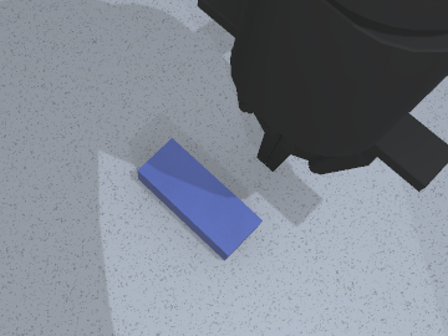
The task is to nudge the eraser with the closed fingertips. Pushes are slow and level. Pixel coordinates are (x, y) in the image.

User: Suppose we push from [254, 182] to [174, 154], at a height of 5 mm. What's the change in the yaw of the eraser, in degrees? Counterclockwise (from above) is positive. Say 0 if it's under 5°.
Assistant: 12
